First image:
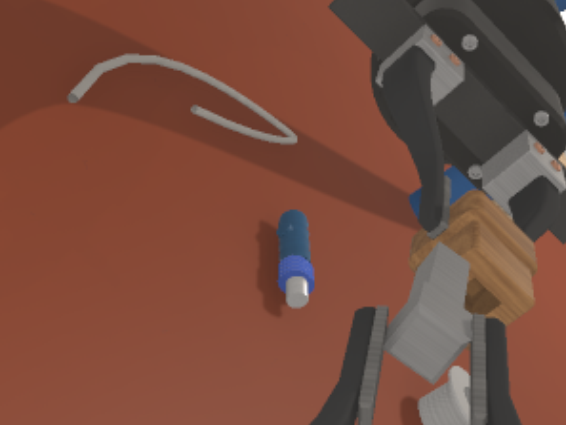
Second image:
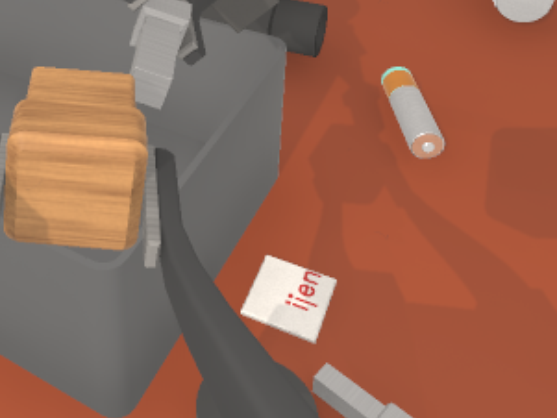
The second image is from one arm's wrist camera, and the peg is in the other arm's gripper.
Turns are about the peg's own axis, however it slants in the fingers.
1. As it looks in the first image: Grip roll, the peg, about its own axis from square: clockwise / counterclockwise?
clockwise

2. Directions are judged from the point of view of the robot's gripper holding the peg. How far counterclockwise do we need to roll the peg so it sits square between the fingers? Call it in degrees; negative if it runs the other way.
32

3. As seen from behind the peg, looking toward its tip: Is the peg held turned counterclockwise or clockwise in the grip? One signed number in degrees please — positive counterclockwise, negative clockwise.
-32

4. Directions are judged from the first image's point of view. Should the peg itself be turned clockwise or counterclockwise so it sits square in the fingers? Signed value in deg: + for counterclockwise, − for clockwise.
32

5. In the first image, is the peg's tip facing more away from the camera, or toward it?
away
